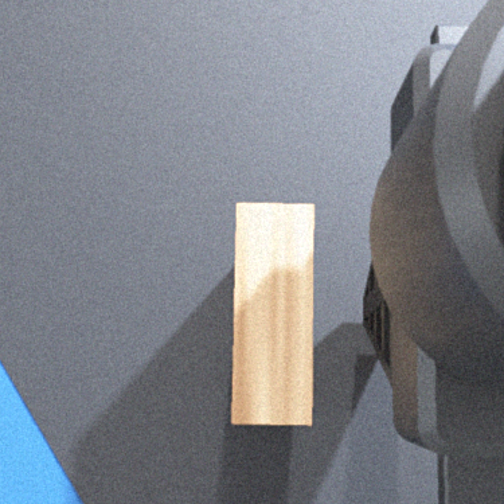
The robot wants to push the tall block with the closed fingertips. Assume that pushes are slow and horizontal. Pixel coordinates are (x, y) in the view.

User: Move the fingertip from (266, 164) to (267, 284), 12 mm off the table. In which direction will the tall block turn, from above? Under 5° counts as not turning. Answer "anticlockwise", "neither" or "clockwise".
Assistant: neither
